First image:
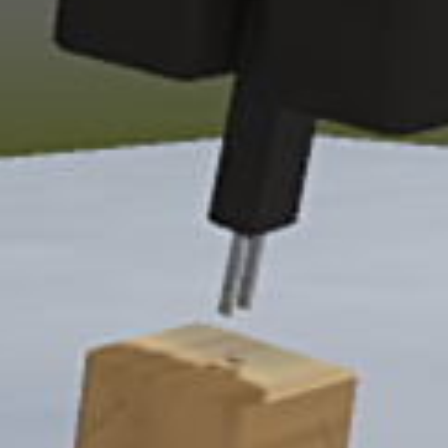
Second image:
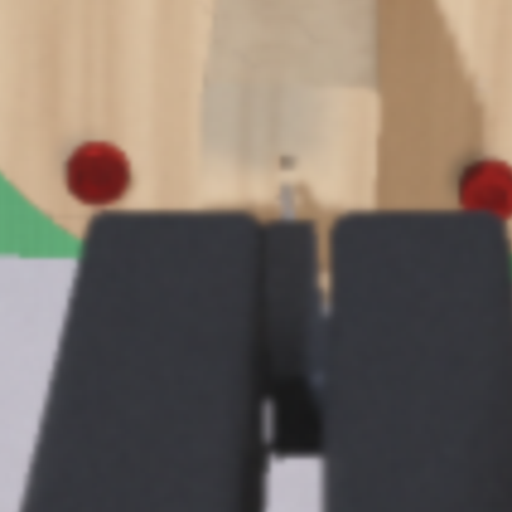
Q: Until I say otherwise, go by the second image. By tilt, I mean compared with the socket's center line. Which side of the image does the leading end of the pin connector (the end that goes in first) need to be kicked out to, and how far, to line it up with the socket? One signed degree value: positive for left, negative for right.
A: -5°
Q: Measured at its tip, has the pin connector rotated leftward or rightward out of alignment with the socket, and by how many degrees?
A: Leftward, 5°
